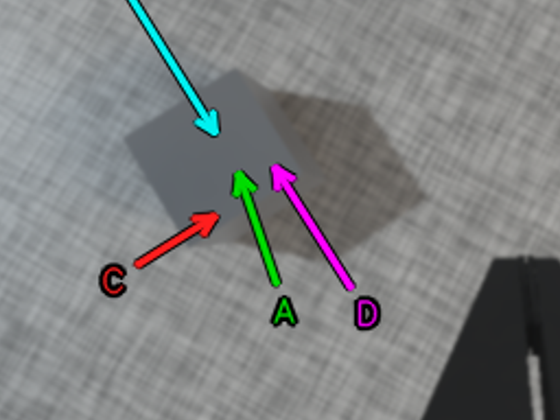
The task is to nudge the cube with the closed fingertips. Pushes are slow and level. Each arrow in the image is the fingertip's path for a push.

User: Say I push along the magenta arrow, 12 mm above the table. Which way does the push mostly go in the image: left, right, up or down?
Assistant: up

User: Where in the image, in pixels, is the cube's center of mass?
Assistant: (233, 160)

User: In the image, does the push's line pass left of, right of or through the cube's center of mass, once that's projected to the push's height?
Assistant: Right of it

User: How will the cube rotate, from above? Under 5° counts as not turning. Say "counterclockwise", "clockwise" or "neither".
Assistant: counterclockwise
